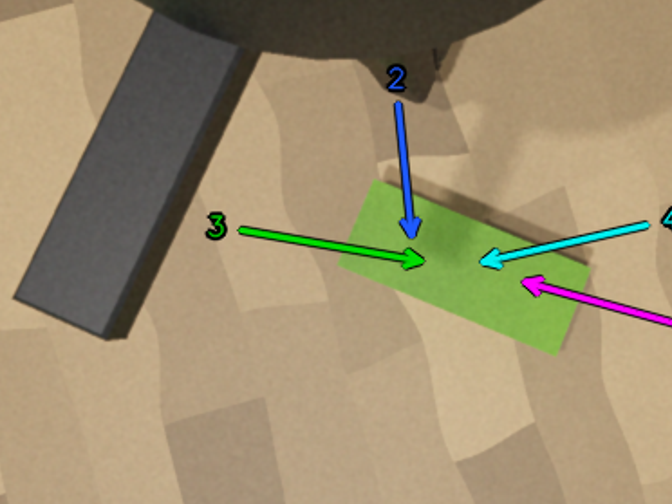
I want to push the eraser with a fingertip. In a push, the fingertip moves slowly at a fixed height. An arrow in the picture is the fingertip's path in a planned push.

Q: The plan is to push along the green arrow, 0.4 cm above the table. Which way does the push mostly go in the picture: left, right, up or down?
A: right

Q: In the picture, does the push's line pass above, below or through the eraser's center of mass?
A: Through it

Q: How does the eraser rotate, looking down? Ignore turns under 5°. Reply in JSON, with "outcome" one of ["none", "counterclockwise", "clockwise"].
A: {"outcome": "none"}
